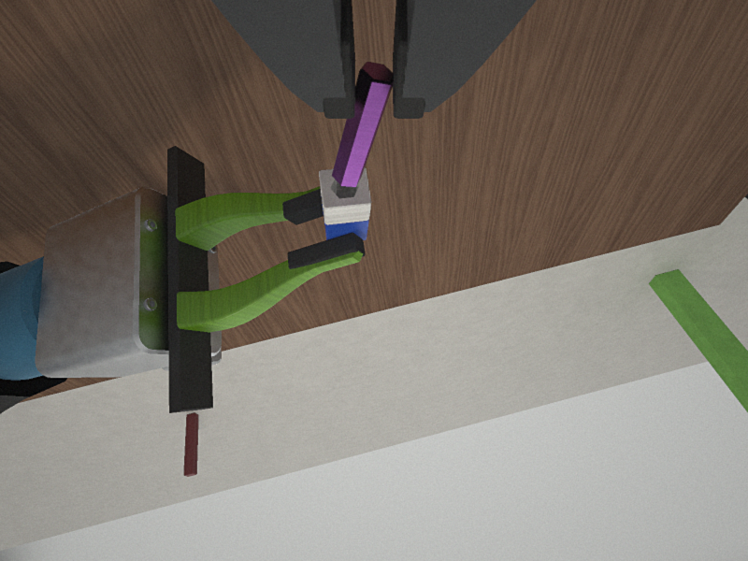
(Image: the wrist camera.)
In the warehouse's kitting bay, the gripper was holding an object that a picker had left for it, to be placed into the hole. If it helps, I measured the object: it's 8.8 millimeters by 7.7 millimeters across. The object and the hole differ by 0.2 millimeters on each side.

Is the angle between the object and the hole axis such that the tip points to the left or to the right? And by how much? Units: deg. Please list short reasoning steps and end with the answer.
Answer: Tip at [346, 178]
30 mm back along its center line: [375, 82]
If it were straight, that would be at [346, 105]
The difference has a component of 29.0 px to the right
At about 4.43 px/mm, that's 29.0 / 4.43 = 6.5 mm
Its back end leans asin(6.5 / 30) = 13° that way, so its tip points to the left
=> 13° left

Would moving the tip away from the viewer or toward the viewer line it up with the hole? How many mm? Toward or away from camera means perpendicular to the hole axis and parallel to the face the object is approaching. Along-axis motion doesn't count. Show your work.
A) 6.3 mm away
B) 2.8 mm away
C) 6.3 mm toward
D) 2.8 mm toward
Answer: Tip at [346, 178], hole at [344, 186]
Gap along the axis ≈ 9.5 mm
Pushed straight in, it lands at [345, 194]
Its miss has a component of 7.8 px toward the viewer
Scale that way ≈ 2.83 px/mm
Offset = 7.8 / 2.83 = 2.8 mm
=> B

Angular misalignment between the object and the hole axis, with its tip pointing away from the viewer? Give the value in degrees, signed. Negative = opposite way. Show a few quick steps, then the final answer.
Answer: Tip at [346, 178]
30 mm back along its center line: [375, 82]
If it were straight, that would be at [346, 105]
The difference has a component of 29.3 px away from the viewer
At about 3.63 px/mm, that's 29.3 / 3.63 = 8.1 mm
Its back end leans asin(8.1 / 30) = 16° that way, so its tip points toward the viewer
=> -16
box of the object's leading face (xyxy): [333, 169, 357, 186]
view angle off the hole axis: 30°
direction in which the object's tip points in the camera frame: [-0.28, 0.53, 0.80]
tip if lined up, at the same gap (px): [345, 169]
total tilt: 20°
